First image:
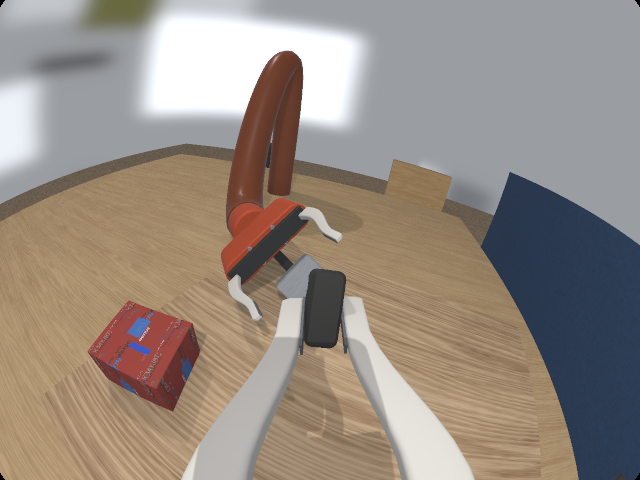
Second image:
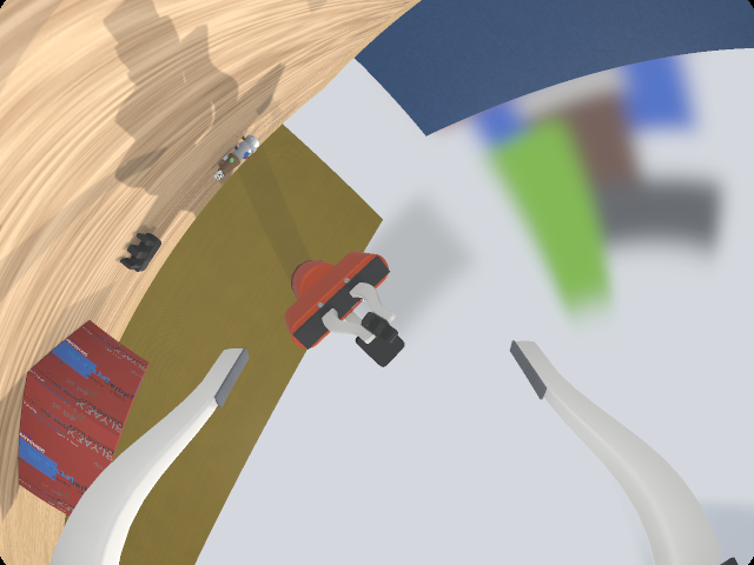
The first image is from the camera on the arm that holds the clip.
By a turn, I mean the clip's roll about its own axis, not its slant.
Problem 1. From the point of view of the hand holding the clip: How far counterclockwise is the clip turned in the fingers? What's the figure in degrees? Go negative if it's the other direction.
-9

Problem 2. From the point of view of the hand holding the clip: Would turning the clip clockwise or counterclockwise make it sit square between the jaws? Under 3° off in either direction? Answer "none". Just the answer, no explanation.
Counterclockwise
